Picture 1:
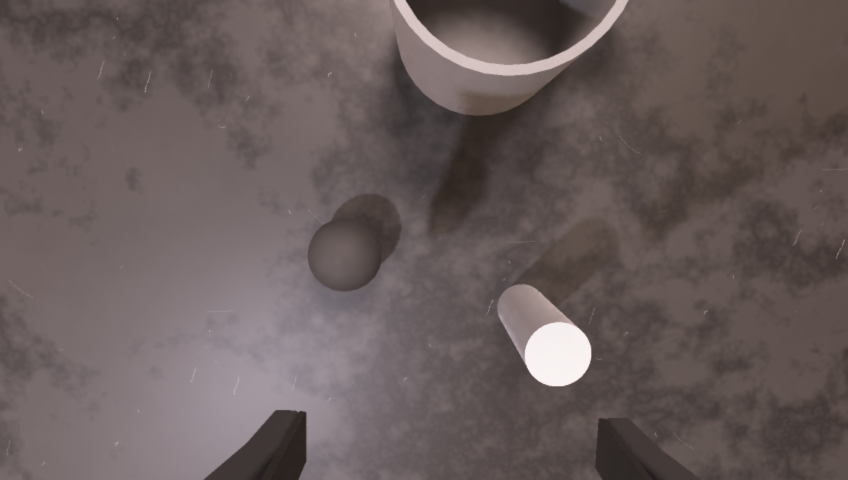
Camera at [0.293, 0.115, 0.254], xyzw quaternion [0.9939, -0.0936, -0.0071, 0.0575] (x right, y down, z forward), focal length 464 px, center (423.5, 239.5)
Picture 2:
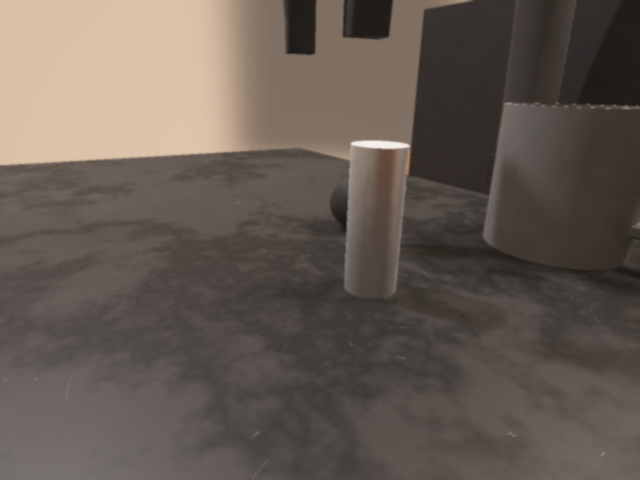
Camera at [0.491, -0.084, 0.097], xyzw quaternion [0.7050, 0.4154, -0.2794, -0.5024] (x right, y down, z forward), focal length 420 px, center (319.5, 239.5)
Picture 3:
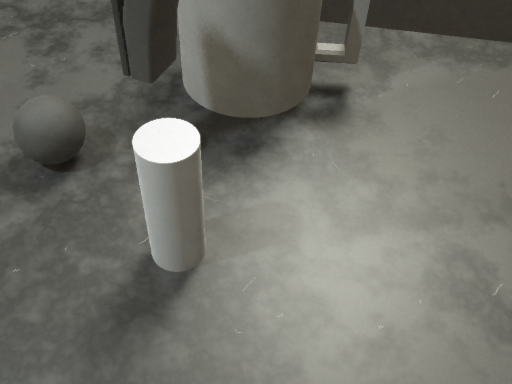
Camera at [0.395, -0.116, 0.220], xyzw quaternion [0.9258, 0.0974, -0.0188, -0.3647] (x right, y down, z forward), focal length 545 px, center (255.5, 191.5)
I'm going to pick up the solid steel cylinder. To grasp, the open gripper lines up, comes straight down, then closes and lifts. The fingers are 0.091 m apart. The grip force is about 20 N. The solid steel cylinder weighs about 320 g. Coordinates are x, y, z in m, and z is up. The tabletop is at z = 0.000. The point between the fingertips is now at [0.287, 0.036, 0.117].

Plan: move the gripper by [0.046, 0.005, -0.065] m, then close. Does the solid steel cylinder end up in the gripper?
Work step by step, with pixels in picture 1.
Open fingertips: [439, 330] and [641, 334]
Their height above the table: 0.052 m
Way in: clear.
The fingers overlap it by 0.021 m from their tips.
Width at the pads: 0.026 m
Once gripped, the pads press on it head-on.
Weight: about 320 g
Center of mass: [536, 327], 0.002 m horizontally from the middle of where it's gripped
The pads can hold that.
Answer: Yes

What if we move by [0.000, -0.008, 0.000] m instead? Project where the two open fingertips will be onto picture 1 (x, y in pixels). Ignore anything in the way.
[312, 459] and [599, 465]

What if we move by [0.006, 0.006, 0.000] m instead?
[320, 416] and [611, 423]
